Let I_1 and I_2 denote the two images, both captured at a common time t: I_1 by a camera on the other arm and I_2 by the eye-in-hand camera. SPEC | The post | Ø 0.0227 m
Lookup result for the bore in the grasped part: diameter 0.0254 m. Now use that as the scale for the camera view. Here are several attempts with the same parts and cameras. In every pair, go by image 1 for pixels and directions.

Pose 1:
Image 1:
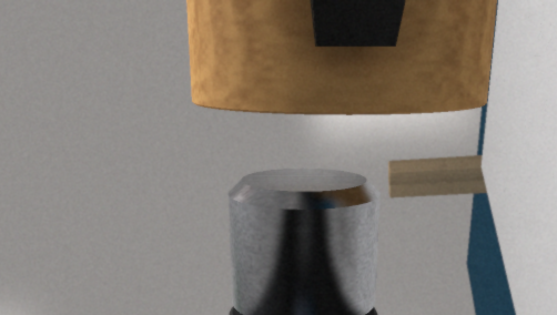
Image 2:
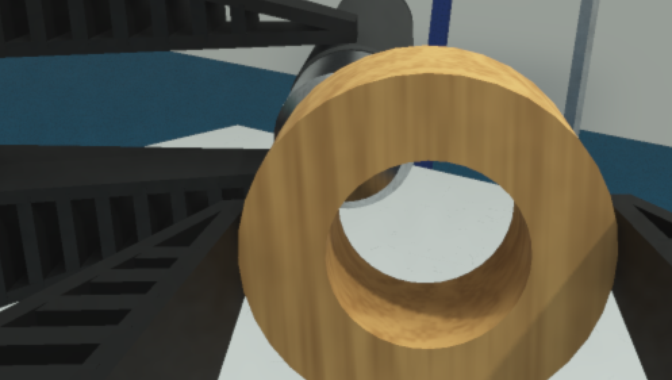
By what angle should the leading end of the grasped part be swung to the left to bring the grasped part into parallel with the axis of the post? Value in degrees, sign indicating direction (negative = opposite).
0.0
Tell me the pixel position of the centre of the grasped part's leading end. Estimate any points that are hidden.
(337, 101)
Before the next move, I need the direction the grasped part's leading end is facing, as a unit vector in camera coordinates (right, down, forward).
[0.00, 0.94, 0.33]

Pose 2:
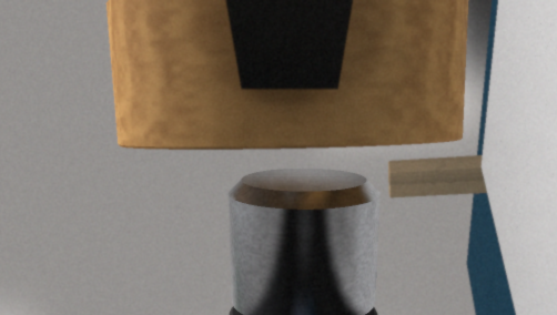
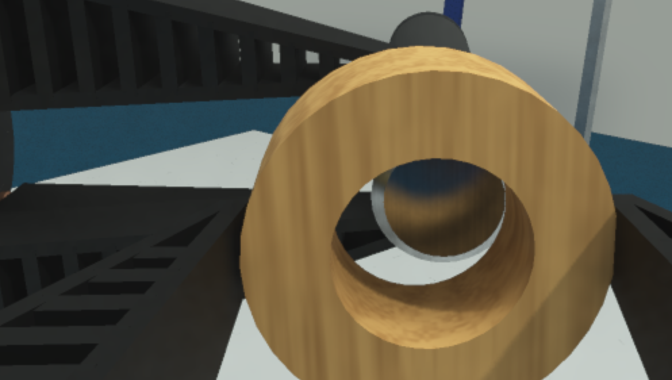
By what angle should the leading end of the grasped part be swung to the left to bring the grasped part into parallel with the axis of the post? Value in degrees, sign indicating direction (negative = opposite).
1.2
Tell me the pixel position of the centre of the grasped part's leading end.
(290, 141)
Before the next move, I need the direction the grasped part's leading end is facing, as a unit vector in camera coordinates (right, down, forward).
[0.02, 0.97, 0.23]

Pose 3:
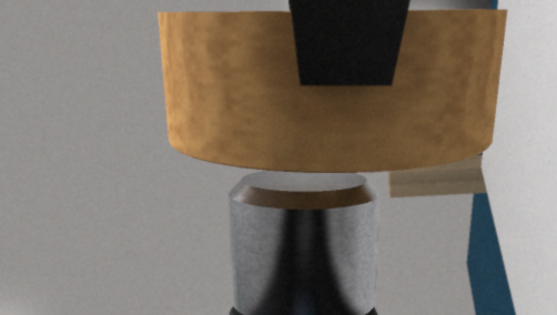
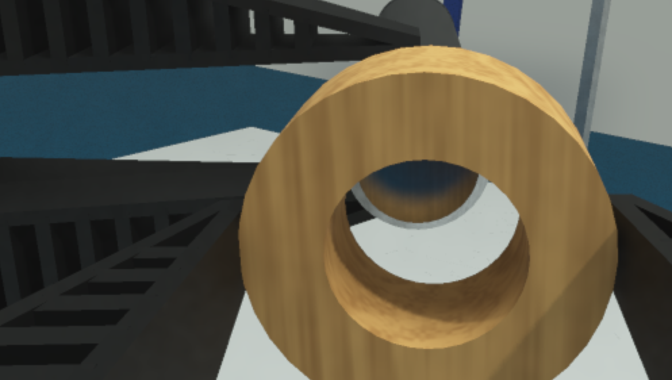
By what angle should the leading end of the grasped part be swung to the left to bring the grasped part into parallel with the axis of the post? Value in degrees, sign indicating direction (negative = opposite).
0.3
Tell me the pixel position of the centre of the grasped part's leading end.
(328, 135)
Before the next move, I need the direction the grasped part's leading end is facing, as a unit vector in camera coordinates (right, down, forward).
[0.01, 0.92, 0.38]

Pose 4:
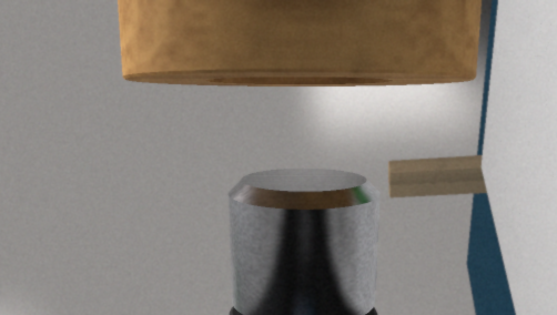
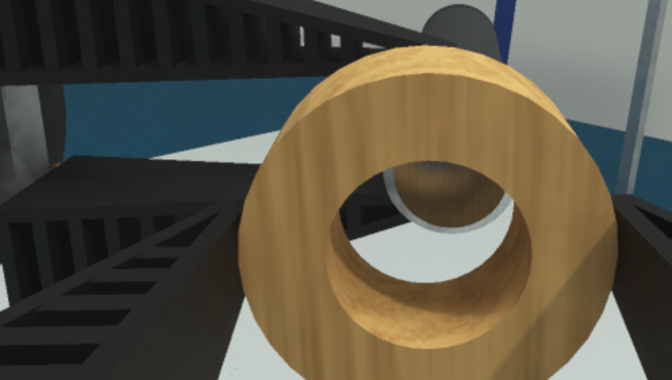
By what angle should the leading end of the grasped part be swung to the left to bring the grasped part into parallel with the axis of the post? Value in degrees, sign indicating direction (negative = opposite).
0.0
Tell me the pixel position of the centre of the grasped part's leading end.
(298, 81)
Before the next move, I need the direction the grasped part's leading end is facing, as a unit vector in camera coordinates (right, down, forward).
[0.00, 0.97, 0.25]

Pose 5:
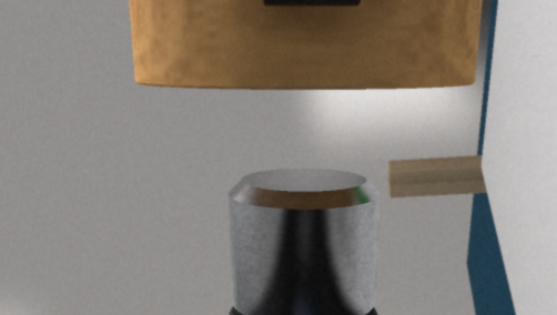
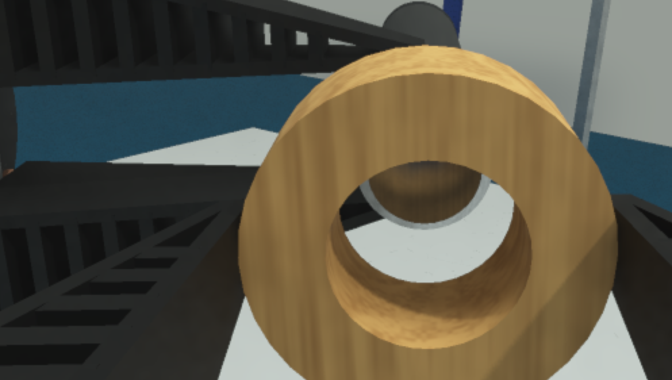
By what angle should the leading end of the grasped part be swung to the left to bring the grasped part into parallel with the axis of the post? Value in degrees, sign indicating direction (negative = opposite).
0.0
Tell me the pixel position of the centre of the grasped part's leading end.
(304, 82)
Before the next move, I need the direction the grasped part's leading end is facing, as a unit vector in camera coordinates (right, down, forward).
[0.00, 0.95, 0.32]
